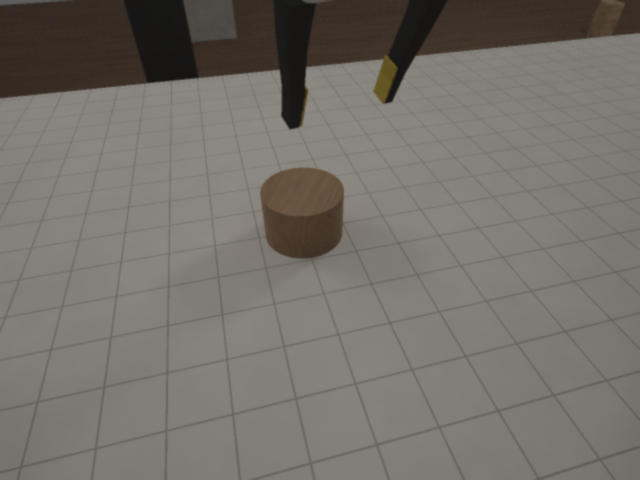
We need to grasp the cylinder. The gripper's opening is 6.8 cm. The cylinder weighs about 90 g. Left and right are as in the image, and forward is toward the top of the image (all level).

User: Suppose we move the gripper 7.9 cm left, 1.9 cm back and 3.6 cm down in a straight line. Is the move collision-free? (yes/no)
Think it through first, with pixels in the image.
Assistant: Path of the gripper's tip: [339, 108] to [233, 166]
Height above the table: 10.4 cm to 6.7 cm
Nothing is in the way.
Answer: yes
